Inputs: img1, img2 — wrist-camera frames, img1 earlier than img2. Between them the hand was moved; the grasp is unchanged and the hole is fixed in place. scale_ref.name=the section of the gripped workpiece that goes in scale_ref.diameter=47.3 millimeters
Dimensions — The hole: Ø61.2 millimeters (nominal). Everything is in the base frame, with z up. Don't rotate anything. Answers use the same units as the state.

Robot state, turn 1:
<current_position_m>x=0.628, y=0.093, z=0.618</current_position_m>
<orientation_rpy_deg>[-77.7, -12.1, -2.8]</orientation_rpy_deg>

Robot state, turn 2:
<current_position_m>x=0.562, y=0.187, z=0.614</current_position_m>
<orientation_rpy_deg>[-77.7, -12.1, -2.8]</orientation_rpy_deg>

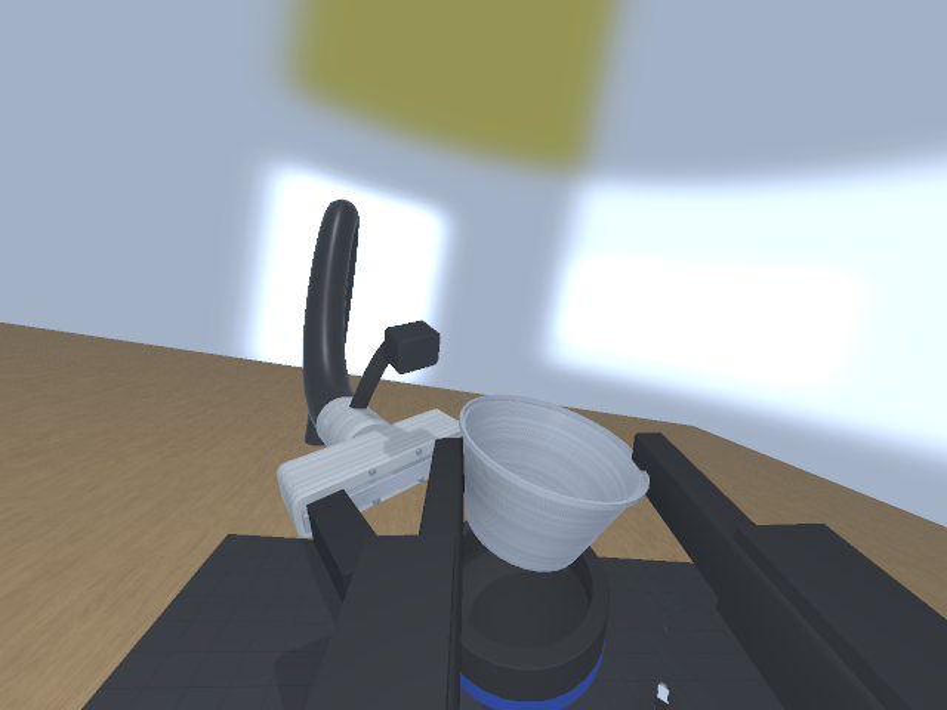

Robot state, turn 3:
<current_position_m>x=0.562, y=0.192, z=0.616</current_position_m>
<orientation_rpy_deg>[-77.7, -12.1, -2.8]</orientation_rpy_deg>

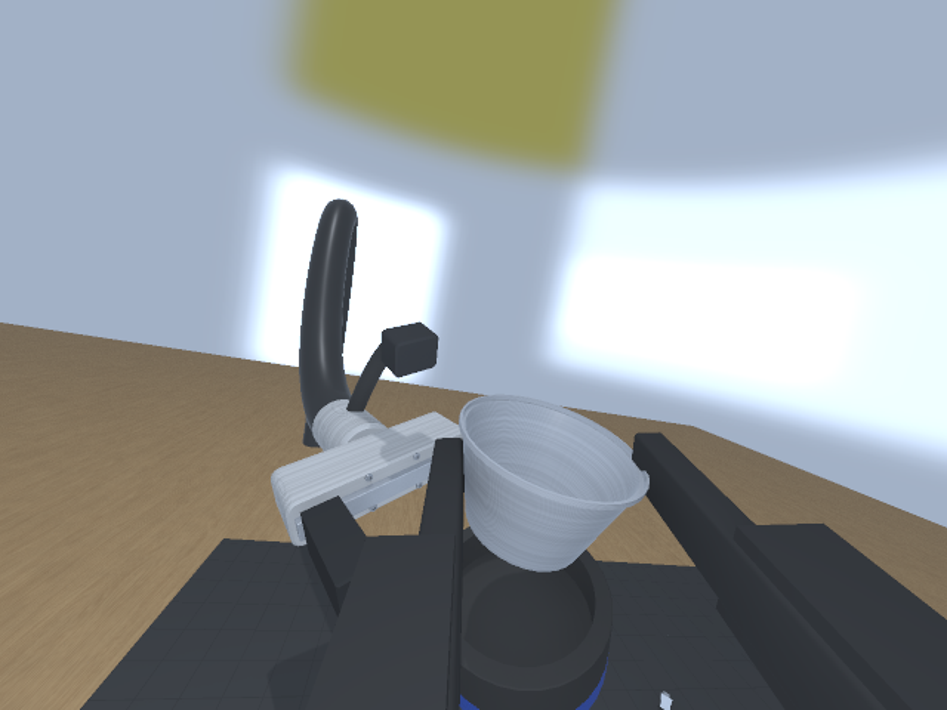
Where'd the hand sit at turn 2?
x=0.562, y=0.187, z=0.614

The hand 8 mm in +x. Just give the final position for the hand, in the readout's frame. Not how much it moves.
x=0.570, y=0.192, z=0.616
